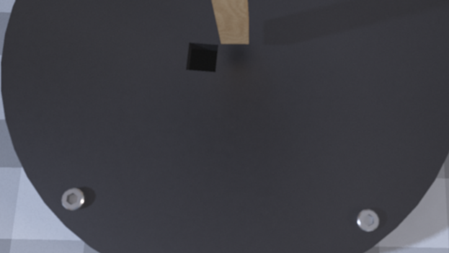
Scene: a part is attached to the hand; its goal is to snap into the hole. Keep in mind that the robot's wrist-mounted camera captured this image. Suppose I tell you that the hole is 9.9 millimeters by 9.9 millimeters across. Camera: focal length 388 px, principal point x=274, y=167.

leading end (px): x=235, y=31
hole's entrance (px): x=202, y=57
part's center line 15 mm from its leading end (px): x=231, y=4
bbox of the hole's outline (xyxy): [185, 42, 218, 72]
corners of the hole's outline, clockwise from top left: x=189, y=42, x=218, y=44, x=215, y=72, x=185, y=69
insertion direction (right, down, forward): [-0.03, 0.18, 0.98]
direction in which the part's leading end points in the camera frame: [-0.03, 0.16, 0.99]
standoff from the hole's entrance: 7.8 mm
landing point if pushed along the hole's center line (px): x=236, y=43
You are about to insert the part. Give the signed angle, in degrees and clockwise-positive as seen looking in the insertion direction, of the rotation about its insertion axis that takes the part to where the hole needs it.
+5°
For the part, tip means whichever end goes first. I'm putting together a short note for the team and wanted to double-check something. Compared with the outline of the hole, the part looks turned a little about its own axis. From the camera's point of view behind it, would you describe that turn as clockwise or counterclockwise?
Counterclockwise
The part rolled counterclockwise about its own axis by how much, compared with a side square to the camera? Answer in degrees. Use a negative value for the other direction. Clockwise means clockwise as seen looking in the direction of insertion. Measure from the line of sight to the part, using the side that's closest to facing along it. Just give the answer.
-7
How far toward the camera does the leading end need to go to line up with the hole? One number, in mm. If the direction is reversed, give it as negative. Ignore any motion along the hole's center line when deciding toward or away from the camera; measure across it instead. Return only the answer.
+2.5
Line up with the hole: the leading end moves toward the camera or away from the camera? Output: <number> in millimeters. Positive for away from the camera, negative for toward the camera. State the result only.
-2.5
